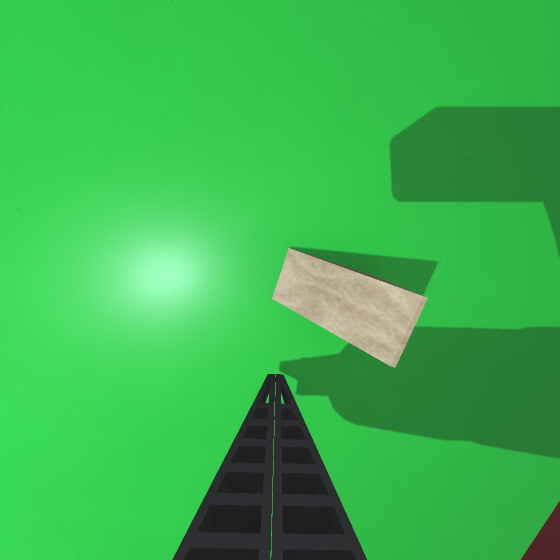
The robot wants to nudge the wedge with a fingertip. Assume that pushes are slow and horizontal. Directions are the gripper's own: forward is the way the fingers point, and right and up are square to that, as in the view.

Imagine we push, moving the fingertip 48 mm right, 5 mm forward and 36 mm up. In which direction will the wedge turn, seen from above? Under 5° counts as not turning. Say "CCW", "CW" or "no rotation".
CCW

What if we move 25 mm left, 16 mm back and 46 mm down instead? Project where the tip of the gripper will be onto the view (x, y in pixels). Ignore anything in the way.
(228, 465)
